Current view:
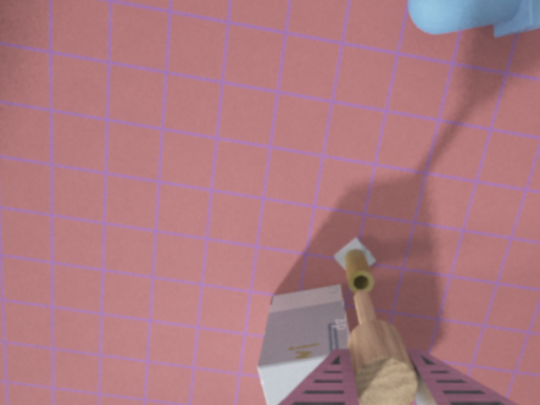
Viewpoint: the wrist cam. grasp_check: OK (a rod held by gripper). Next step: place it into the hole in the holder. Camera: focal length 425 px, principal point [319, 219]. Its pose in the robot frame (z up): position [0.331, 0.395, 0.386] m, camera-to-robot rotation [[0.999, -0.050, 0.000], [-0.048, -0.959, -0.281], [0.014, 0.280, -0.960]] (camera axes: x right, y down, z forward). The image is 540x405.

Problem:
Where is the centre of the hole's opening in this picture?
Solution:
[361, 282]
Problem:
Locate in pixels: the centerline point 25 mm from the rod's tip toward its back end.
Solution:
[370, 327]
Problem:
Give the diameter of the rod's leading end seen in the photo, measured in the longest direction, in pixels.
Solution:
16
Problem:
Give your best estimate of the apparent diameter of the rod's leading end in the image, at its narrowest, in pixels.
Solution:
15
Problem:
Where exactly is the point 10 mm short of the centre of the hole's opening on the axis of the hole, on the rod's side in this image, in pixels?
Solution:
[364, 294]
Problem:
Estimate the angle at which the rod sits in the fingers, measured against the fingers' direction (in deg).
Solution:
0
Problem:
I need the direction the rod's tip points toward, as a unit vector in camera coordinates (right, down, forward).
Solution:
[0.00, -0.18, 0.98]
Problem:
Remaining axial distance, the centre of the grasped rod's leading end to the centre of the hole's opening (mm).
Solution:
6 mm
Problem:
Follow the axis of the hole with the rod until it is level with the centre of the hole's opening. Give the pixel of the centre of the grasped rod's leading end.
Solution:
[360, 290]
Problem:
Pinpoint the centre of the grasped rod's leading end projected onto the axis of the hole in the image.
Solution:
[363, 290]
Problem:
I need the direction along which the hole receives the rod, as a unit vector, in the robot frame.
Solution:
[0.00, 0.00, -1.00]
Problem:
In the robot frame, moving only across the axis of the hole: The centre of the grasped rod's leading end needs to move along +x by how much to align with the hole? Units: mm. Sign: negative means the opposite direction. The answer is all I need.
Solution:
0
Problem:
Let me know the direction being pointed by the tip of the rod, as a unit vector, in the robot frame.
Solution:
[0.01, -0.10, -0.99]
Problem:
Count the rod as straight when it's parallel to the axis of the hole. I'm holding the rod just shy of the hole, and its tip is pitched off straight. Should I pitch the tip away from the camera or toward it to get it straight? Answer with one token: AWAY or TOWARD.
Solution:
TOWARD
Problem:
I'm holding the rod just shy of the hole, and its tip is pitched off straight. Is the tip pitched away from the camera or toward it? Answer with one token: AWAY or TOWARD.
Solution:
AWAY
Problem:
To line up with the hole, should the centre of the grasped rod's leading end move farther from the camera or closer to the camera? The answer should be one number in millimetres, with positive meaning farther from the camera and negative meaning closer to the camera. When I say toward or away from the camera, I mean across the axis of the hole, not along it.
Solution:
-3
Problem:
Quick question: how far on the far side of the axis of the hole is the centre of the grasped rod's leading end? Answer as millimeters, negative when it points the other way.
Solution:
3
